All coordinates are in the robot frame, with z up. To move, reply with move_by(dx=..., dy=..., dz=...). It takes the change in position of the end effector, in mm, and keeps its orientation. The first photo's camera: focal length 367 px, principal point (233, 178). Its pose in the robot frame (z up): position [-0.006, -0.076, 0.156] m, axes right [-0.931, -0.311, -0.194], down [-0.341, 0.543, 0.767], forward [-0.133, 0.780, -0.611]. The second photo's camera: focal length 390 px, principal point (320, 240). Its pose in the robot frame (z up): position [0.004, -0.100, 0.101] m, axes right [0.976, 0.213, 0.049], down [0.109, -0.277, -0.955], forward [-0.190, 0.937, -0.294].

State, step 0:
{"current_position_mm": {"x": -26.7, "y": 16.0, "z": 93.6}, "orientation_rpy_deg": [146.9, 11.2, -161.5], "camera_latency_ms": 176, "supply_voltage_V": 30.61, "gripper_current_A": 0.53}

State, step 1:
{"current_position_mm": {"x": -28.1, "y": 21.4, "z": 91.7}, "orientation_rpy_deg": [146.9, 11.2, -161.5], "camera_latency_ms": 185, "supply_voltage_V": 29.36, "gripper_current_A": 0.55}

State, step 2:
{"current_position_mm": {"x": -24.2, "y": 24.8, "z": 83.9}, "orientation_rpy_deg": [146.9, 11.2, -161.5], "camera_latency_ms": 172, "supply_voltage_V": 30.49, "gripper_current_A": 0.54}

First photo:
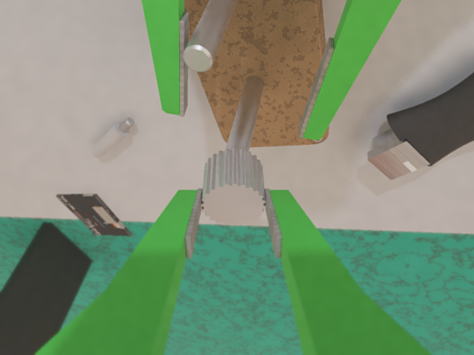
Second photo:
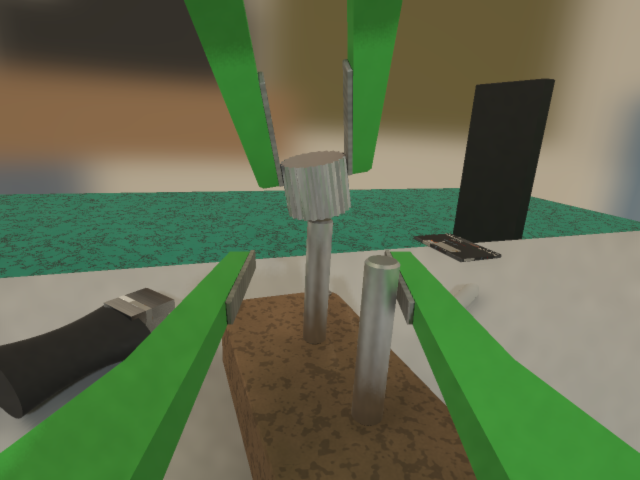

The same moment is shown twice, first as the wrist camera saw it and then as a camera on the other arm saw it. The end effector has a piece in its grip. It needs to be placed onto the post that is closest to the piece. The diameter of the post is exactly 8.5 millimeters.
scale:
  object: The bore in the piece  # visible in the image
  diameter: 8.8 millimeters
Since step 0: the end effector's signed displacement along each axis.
{"x": 2.5, "y": 8.8, "z": -9.7}
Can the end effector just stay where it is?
move_by(dx=0.0, dy=0.0, dz=0.0)
